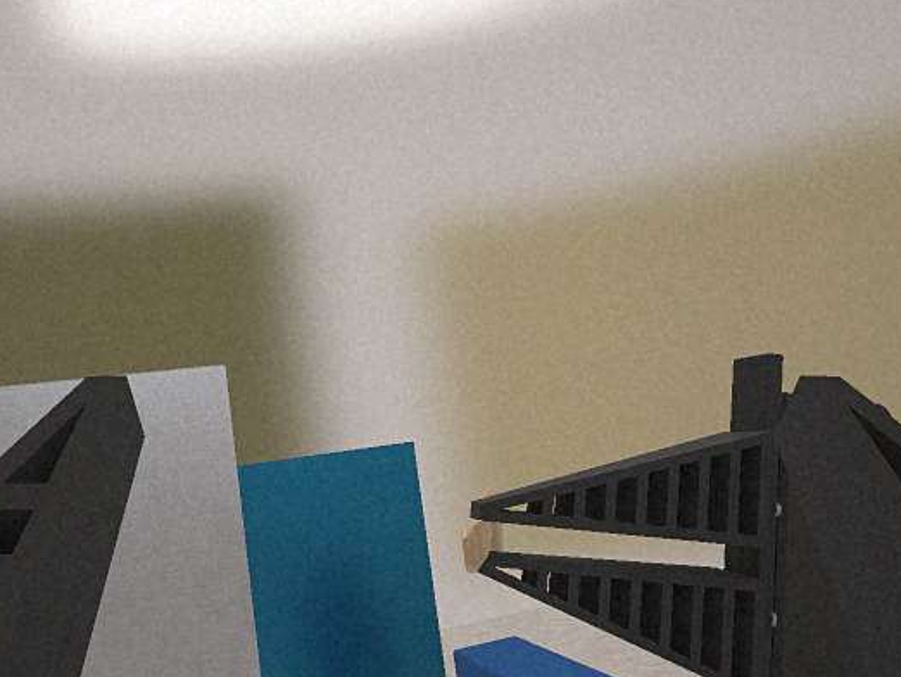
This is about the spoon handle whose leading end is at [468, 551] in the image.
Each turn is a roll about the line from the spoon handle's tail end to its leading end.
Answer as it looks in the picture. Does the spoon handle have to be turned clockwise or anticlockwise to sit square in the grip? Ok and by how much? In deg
Clockwise, 13°
